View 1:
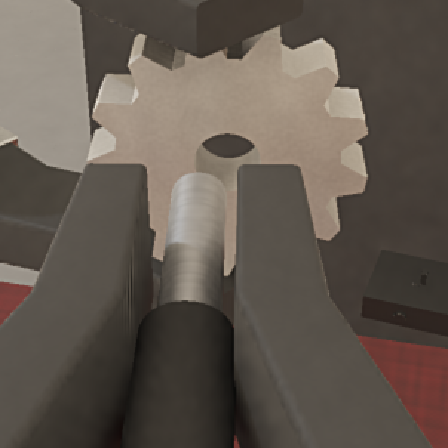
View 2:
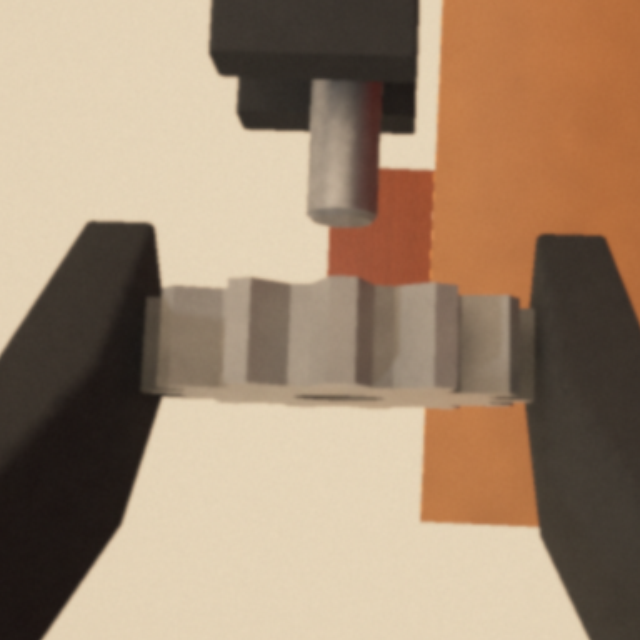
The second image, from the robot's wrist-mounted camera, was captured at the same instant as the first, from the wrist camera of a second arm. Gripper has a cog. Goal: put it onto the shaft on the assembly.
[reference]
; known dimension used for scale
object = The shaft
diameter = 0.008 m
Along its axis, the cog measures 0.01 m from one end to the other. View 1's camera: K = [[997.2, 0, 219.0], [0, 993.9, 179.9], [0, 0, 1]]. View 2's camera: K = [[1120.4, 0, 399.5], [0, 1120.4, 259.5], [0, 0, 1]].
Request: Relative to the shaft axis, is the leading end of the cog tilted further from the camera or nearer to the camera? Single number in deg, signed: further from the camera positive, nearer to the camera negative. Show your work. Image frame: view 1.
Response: Leading end at [227, 162]
10 mm back along its center line: [228, 131]
If it were straight, that would be at [228, 130]
The difference has a component of 0.5 px further from the camera
At about 5.41 px/mm, that's 0.5 / 5.41 = 0.1 mm
Its back end leans asin(0.1 / 10) = 1° that way, so its leading end points nearer to the camera
Final answer: -1
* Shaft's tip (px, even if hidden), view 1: [199, 193]
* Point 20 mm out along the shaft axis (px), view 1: [205, 127]
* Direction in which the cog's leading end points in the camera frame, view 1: [-0.03, 0.52, -0.85]
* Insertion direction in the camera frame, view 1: [-0.03, 0.53, -0.85]
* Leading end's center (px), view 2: [342, 308]
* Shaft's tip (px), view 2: [341, 221]
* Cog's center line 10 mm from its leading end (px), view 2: [339, 396]
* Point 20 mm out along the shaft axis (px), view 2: [334, 401]
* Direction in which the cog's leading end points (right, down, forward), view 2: [0.02, -0.98, 0.18]
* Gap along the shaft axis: 9.2 mm
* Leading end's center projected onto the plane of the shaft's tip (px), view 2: [345, 228]
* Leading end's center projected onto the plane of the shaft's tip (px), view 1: [226, 194]
